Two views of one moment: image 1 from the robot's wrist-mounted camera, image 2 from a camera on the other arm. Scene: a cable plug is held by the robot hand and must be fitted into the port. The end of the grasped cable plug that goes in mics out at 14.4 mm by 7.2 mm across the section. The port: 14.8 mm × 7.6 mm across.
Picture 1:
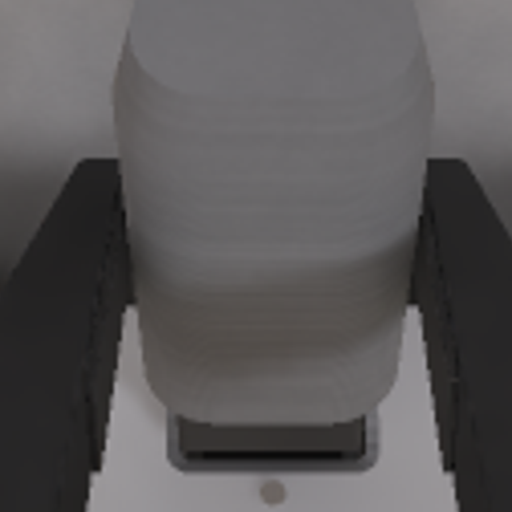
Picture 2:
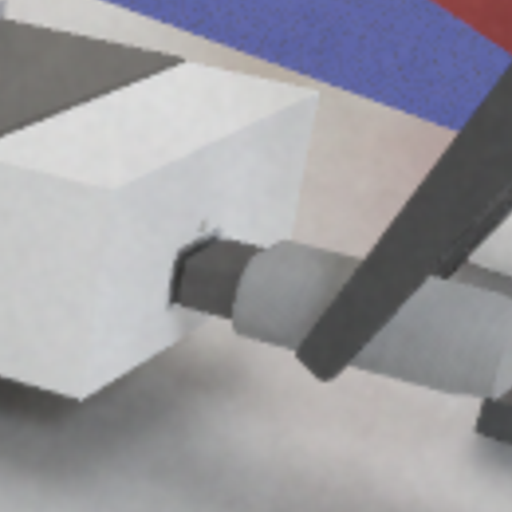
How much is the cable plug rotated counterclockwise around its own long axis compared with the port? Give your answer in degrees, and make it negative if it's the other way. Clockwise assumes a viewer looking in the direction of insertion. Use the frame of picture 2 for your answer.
0.0
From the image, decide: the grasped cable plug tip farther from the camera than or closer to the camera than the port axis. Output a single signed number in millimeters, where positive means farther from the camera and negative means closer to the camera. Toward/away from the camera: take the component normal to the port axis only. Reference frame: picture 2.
0.2
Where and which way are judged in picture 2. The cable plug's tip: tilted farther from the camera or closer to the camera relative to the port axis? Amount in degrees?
farther, 0.3 degrees
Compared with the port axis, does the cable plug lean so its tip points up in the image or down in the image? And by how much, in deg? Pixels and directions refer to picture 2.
up, 0.2 degrees
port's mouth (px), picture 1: [272, 418]
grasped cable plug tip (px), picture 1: [270, 411]
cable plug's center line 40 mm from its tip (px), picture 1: [273, 105]
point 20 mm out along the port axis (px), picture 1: [273, 288]
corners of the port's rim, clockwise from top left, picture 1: [182, 376], [363, 376], [366, 461], [179, 461]
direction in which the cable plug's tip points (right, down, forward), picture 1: [-0.01, 0.56, 0.83]
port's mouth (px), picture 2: [194, 269]
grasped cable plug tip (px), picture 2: [201, 271]
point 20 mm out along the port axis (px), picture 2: [322, 303]
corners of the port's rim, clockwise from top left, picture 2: [176, 256], [219, 232], [210, 282], [168, 307]
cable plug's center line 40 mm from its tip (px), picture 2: [465, 341]
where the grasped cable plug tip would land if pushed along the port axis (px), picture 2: [194, 269]
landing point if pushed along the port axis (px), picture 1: [270, 418]
